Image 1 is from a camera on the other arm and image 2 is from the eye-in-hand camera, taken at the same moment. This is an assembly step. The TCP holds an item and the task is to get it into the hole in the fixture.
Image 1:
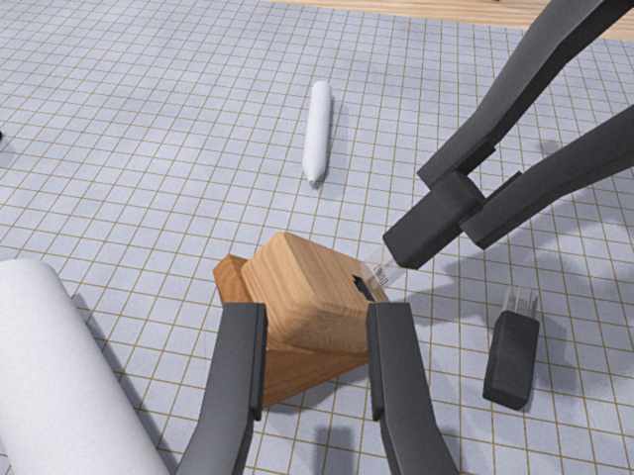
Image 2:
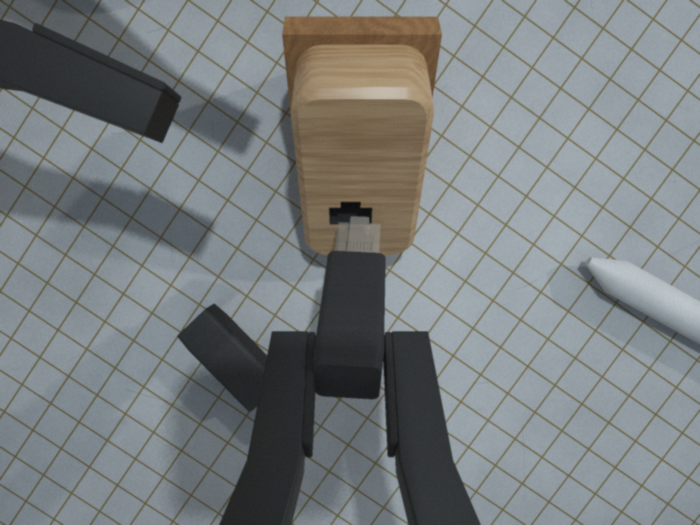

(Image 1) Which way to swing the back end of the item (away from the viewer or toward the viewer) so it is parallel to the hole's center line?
Away

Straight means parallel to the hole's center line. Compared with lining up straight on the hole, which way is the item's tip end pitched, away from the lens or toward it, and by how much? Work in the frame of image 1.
Away from the lens, 10°

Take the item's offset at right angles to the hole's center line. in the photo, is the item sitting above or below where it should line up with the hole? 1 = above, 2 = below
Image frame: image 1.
1

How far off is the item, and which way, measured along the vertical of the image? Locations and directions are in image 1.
1.2 mm toward the top

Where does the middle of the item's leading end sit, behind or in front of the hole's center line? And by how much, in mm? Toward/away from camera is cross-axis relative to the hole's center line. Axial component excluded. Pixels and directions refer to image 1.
3.1 mm behind

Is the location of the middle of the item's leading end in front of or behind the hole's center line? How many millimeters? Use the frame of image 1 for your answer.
3.1 mm behind
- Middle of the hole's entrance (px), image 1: (364, 288)
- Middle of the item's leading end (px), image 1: (371, 277)
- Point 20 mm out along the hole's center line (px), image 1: (404, 254)
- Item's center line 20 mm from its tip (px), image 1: (408, 244)
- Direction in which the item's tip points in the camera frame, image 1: [-0.61, 0.63, 0.48]
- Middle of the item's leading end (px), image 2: (359, 231)
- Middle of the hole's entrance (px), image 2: (350, 216)
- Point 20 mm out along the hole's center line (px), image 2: (350, 273)
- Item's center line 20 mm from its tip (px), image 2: (355, 282)
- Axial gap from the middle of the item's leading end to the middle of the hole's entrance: 3.9 mm
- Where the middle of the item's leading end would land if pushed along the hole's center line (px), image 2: (359, 221)
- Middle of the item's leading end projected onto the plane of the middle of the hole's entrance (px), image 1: (363, 284)
